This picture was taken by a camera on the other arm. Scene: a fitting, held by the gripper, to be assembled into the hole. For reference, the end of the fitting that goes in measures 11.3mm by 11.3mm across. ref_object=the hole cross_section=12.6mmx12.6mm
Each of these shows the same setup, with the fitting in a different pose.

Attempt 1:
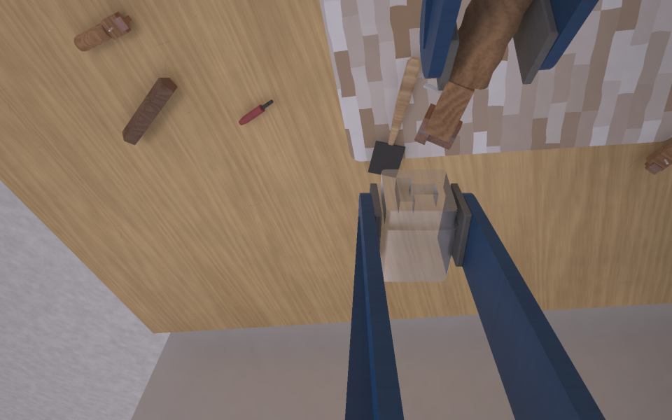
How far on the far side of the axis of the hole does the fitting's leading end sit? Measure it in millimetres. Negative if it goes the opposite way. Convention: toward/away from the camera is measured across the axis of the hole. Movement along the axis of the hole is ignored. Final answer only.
8
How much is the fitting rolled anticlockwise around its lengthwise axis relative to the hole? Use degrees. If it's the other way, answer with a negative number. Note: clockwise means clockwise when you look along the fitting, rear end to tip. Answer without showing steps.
-20
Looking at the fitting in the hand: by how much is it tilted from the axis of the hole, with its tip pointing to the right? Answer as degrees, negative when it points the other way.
-15
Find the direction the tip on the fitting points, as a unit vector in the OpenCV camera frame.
[-0.26, 0.73, 0.64]
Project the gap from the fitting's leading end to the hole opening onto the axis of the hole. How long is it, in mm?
14 mm

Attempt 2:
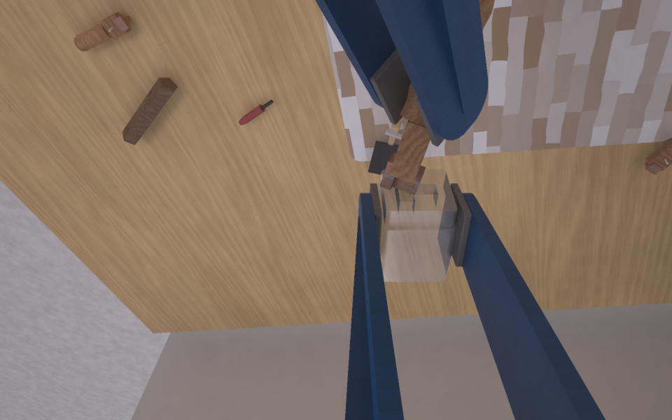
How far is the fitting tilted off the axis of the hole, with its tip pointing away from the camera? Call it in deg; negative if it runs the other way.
-18
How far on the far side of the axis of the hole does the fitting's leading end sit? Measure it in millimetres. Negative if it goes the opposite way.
-3
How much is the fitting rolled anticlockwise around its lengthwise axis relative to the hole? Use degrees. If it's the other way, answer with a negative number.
-18
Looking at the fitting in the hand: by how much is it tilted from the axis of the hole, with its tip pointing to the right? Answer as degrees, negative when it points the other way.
-12
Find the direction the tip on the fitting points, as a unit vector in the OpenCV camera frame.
[-0.27, 0.87, 0.41]
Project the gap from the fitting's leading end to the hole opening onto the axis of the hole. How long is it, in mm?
2 mm
